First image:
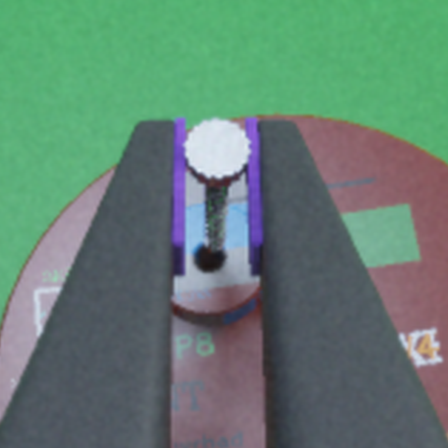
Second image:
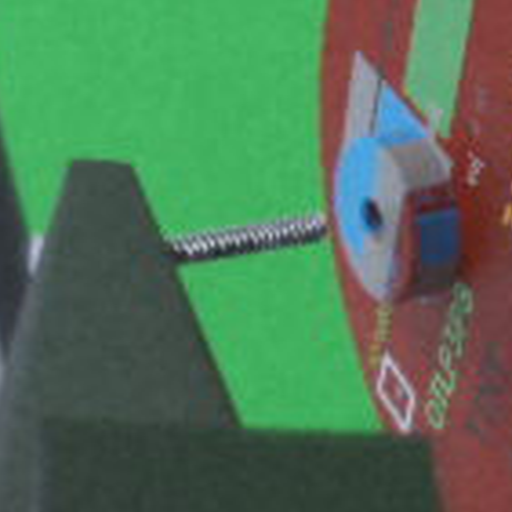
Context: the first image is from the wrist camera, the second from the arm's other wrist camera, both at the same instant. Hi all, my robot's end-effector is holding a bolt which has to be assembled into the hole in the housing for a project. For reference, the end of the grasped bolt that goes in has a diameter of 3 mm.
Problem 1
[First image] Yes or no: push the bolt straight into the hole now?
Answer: No. Swing the bolt's tail end 3° left, pivoting on its leading end. Move the bolt 1.1 mm left. Then slide it straight in.
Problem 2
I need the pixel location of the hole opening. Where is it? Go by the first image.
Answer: [209, 257]
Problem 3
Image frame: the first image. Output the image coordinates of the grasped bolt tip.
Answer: [214, 241]
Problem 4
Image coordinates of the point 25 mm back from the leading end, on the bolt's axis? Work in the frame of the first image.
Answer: [217, 158]
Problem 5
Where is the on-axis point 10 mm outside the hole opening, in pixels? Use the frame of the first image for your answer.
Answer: [204, 228]
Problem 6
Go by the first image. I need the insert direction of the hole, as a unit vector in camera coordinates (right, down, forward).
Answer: [0.06, 0.56, 0.83]
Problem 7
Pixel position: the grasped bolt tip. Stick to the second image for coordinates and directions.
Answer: [320, 227]
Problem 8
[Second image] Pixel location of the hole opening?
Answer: [371, 221]
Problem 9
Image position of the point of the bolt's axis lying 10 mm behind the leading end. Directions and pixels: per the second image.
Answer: [224, 244]
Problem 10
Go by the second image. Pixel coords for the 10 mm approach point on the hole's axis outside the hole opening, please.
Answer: [278, 242]
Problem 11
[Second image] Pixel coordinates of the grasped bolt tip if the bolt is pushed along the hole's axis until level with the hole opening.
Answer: [374, 215]
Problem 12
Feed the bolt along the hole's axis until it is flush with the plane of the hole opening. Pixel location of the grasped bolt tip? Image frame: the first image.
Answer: [217, 258]
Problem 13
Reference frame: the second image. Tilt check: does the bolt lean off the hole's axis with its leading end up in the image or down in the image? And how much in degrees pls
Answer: down, 2°
